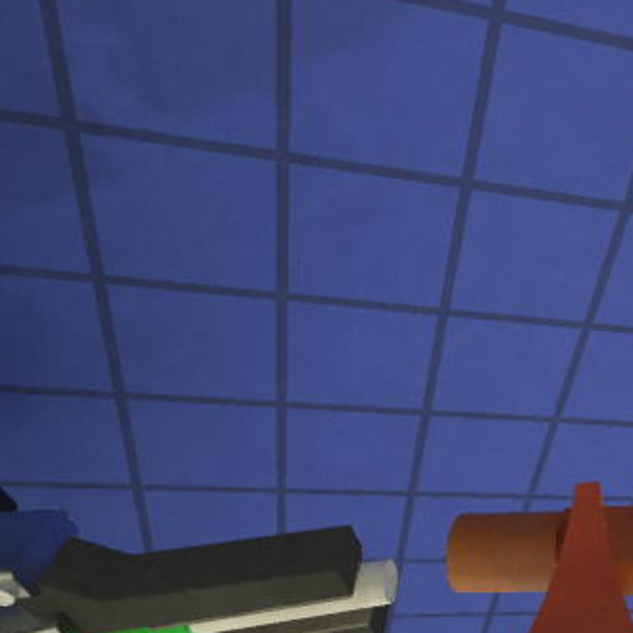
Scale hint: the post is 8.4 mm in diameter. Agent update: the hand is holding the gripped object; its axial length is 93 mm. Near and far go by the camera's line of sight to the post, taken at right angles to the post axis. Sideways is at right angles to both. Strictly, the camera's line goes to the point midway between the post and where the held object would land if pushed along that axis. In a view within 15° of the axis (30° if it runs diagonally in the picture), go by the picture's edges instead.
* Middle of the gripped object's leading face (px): (459, 552)
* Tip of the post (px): (390, 580)
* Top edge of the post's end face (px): (389, 558)
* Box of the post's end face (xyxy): [382, 558, 397, 603]
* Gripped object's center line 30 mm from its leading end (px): (605, 549)
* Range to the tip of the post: 16.0 cm
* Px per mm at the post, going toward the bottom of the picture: 5.3

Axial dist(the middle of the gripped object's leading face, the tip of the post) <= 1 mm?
No
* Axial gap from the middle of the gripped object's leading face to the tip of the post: 16 mm
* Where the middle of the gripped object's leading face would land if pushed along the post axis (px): (384, 564)

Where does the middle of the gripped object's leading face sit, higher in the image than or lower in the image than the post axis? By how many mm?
Higher, 3 mm

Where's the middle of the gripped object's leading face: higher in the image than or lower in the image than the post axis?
Higher

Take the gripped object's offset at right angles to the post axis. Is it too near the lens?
Yes

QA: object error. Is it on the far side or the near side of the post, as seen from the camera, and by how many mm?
Near side, 3 mm

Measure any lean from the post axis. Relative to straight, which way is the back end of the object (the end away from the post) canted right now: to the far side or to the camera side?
Camera side
